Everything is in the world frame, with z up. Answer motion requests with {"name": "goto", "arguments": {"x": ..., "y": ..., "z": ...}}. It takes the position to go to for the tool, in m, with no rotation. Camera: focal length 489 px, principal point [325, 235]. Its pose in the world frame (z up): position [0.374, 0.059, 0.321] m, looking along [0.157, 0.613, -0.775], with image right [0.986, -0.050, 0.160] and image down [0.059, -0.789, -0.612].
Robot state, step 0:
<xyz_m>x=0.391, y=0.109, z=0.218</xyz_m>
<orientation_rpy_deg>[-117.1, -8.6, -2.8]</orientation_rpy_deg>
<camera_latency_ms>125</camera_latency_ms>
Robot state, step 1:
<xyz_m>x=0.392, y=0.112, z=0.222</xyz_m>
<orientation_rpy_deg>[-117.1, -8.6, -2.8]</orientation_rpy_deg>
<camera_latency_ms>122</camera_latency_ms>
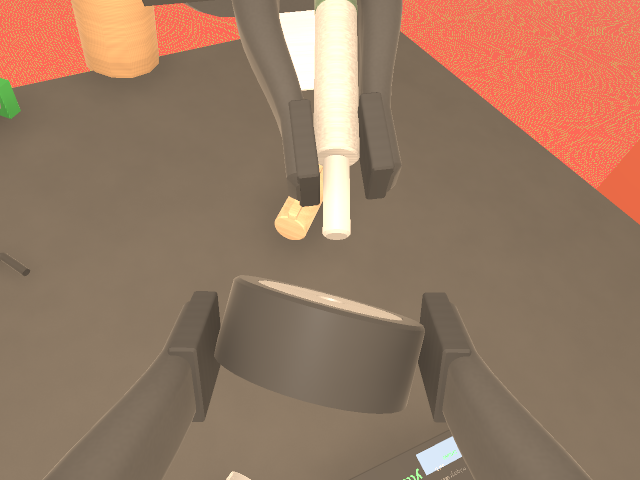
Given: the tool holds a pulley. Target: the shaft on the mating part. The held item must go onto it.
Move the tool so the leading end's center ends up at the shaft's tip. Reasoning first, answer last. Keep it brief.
Now at x=0.392, y=0.112, z=0.222
Move by x=0.001, y=0.014, z=0.005
x: 0.392 + 0.001 = 0.393
y: 0.112 + 0.014 = 0.126
z: 0.222 + 0.005 = 0.227
So: {"name": "goto", "arguments": {"x": 0.393, "y": 0.126, "z": 0.227}}
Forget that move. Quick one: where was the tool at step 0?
x=0.391, y=0.109, z=0.218
